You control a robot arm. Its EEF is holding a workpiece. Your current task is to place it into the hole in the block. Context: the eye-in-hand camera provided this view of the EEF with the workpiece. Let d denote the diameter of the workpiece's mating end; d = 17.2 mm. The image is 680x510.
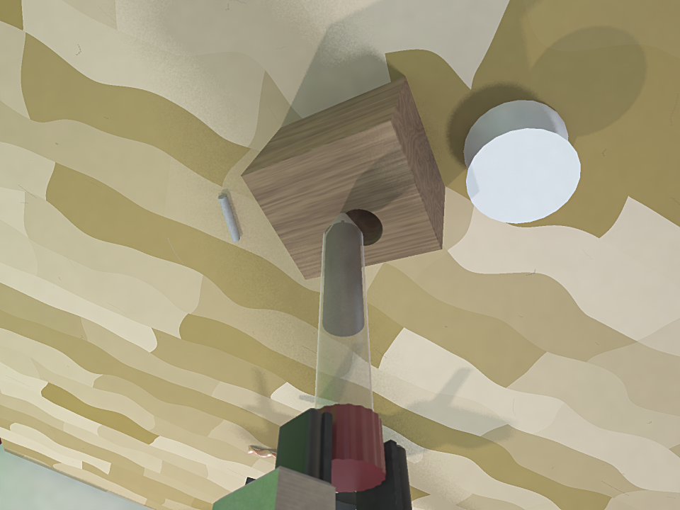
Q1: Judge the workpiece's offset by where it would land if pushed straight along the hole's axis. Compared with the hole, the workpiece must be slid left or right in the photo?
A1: Right
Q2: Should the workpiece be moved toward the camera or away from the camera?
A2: away from the camera
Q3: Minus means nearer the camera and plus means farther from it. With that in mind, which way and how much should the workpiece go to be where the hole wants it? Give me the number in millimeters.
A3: +3 mm
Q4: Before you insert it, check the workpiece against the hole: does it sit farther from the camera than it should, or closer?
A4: Closer
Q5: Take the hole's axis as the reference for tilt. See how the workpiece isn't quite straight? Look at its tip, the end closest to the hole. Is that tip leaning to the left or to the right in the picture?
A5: Left
